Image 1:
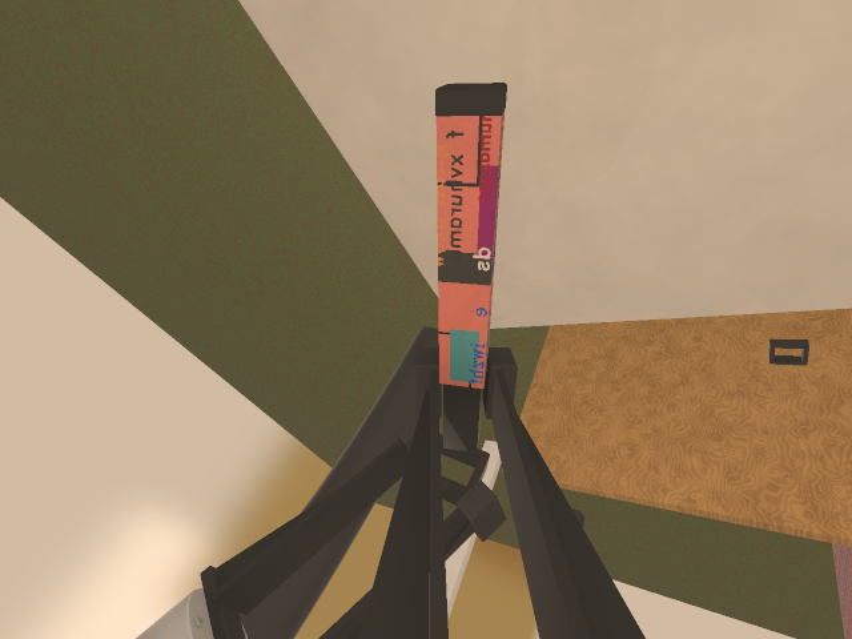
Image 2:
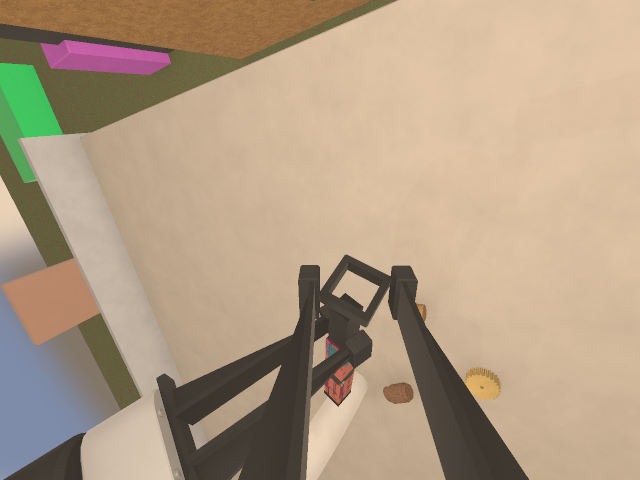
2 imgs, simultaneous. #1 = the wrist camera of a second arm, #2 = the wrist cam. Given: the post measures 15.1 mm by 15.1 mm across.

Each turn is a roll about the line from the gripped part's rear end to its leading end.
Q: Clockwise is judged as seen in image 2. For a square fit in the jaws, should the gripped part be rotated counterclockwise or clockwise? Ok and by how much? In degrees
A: 31° counterclockwise

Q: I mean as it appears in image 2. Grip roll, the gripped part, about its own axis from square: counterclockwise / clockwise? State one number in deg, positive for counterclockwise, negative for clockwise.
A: -31

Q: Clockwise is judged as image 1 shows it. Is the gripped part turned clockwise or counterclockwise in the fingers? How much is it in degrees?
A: 31° counterclockwise

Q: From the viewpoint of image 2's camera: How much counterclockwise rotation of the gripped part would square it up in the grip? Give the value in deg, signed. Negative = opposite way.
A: 31
